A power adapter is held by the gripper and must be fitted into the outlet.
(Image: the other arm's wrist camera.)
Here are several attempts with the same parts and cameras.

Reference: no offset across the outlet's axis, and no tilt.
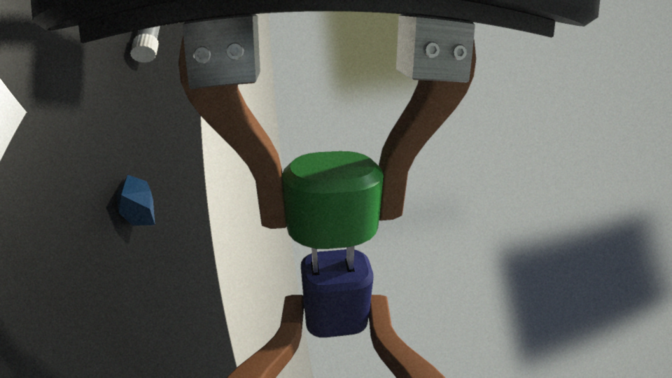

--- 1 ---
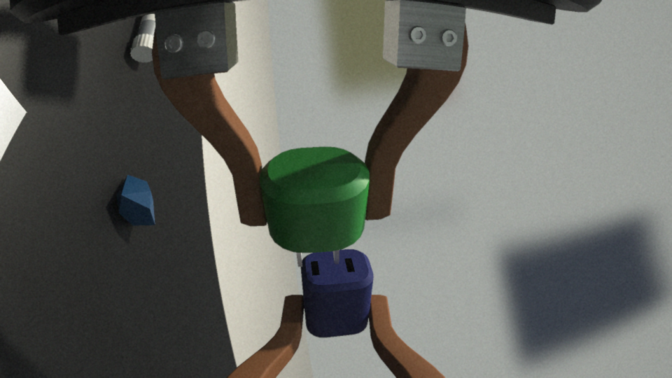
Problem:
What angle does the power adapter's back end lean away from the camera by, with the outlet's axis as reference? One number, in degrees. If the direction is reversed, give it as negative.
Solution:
-10

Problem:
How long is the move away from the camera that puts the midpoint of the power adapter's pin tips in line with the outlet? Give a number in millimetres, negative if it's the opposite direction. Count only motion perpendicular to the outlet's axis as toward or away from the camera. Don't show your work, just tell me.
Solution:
1

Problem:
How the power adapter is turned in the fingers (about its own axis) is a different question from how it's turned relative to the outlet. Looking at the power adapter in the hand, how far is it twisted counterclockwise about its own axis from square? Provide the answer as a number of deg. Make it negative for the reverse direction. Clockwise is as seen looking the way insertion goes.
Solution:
0

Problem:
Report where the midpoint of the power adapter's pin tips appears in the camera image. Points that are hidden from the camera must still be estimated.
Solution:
[317, 259]

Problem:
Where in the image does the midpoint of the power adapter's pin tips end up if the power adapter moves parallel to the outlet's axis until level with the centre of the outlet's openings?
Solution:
[318, 268]

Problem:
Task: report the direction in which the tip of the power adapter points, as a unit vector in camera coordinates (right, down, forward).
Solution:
[-0.01, 0.76, 0.65]

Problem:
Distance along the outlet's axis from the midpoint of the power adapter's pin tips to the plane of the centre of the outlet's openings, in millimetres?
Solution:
5 mm

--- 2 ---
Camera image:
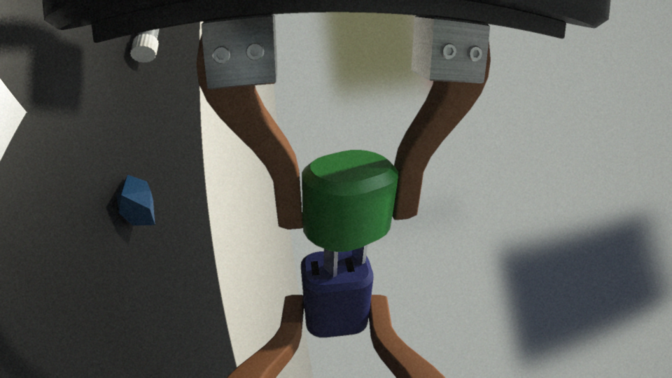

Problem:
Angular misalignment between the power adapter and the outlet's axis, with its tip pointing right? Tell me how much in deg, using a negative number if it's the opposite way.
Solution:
-1

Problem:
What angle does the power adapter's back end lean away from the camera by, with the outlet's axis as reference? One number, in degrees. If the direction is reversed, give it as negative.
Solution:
0

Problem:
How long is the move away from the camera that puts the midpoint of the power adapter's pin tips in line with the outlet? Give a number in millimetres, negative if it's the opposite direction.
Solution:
0

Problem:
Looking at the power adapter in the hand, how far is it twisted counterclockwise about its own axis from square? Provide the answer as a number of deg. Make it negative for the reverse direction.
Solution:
26

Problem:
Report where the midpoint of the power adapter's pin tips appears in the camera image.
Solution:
[344, 265]

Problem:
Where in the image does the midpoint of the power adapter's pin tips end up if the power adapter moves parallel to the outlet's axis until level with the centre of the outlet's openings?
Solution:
[344, 266]

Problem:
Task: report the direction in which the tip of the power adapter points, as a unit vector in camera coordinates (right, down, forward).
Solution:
[-0.03, 0.86, 0.50]

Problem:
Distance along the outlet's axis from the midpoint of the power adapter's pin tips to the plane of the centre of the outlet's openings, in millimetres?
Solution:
0 mm

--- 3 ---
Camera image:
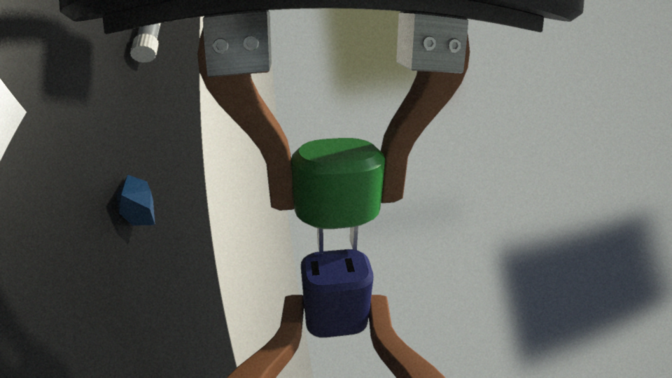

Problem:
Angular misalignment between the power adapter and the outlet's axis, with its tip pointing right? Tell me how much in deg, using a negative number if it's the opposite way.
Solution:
0

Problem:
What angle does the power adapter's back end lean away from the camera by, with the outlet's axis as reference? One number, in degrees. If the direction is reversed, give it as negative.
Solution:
0

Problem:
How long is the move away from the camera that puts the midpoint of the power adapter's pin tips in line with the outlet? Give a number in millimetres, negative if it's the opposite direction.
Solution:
-9

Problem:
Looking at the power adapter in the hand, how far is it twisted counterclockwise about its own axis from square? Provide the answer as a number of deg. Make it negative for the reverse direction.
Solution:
2

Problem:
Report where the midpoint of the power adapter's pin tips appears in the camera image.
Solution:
[336, 247]

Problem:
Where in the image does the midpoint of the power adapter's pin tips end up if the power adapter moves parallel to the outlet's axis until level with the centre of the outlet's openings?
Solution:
[336, 250]

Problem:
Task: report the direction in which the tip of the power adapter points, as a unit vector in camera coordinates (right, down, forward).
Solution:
[-0.01, 0.86, 0.51]

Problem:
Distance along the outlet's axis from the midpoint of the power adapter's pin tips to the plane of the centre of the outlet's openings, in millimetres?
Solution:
1 mm

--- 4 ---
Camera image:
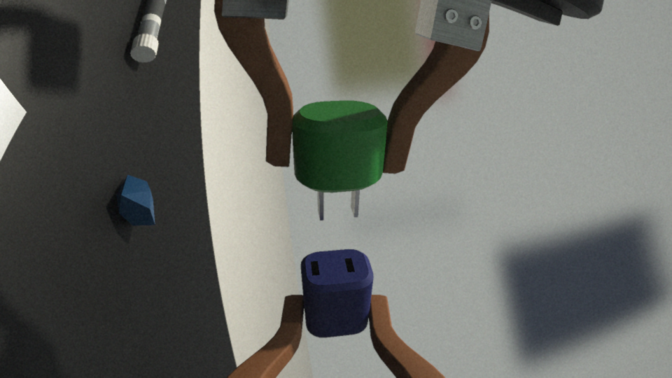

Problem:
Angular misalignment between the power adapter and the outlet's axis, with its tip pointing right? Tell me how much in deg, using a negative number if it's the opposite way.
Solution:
0

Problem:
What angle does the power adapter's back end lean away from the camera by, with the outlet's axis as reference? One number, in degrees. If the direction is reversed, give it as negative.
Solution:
-3

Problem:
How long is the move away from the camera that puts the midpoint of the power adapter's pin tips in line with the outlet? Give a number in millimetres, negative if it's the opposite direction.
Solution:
-14

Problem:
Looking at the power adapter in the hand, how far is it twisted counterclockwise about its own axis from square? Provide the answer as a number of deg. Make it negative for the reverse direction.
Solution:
3

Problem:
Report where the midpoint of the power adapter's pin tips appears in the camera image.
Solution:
[337, 214]

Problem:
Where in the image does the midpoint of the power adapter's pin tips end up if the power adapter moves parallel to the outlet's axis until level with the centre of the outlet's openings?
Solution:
[337, 242]

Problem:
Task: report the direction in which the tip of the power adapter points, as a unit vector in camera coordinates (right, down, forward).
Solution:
[-0.01, 0.83, 0.55]

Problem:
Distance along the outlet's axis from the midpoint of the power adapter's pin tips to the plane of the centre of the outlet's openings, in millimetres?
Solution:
14 mm

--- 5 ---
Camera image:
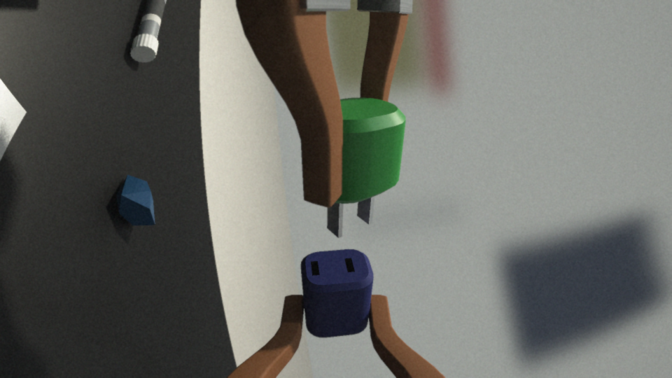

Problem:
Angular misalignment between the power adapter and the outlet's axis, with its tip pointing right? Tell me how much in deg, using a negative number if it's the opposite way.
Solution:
-1

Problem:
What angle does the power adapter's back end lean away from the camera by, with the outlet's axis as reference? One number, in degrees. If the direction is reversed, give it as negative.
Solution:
0

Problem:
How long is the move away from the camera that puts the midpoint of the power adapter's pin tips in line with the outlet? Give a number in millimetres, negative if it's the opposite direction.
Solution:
-1

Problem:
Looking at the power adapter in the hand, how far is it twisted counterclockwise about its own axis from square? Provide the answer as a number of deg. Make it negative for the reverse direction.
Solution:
-29

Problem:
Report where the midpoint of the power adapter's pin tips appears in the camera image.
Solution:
[349, 226]

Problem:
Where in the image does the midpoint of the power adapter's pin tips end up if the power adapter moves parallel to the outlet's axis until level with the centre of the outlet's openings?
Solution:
[348, 264]

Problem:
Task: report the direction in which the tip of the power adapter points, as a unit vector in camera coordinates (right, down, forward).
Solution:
[-0.02, 0.86, 0.50]

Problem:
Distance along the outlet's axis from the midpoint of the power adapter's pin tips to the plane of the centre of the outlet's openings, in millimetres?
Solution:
18 mm

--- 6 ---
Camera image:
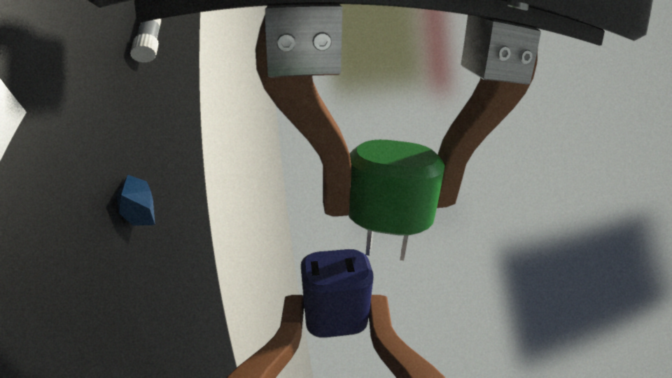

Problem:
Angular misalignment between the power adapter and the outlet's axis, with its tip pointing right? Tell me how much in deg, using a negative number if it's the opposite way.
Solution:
0

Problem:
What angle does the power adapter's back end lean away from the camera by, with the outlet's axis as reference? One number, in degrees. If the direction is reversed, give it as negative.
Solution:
0

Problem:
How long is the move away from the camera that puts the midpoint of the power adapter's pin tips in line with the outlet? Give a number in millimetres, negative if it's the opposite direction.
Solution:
-6

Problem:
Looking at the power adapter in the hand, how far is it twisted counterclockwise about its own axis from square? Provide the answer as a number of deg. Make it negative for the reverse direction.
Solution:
-22

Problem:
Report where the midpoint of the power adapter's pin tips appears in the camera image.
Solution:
[385, 253]

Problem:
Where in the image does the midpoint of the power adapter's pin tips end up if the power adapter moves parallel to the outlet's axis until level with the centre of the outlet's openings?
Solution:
[384, 259]

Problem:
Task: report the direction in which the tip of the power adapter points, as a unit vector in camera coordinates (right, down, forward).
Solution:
[-0.01, 0.86, 0.51]

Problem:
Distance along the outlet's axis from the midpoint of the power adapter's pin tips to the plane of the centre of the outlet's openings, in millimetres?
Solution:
3 mm

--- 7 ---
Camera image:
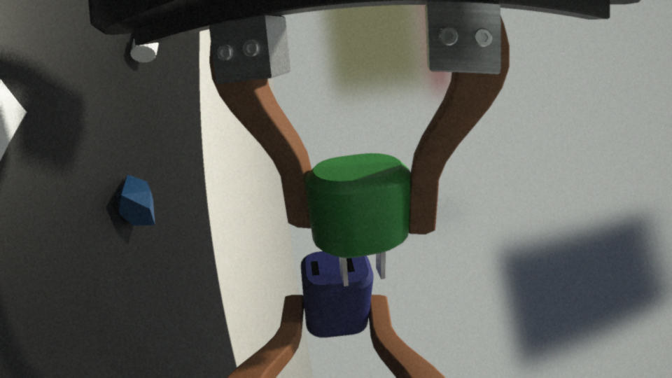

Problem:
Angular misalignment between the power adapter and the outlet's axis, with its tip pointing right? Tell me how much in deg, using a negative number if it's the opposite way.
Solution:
5

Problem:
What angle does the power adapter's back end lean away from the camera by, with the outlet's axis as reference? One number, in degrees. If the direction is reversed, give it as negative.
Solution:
5

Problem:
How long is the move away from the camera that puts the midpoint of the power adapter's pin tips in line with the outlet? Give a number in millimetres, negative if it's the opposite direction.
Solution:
8

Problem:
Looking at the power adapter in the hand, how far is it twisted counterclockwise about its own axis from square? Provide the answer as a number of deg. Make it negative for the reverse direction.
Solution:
23

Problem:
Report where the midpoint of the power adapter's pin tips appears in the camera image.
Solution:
[362, 277]

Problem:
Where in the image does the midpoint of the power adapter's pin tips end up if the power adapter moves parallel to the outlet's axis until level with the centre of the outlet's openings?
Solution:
[362, 282]

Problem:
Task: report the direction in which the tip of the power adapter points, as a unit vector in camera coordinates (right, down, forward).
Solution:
[0.08, 0.90, 0.43]

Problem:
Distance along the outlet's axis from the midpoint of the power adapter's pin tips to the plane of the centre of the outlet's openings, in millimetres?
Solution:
3 mm
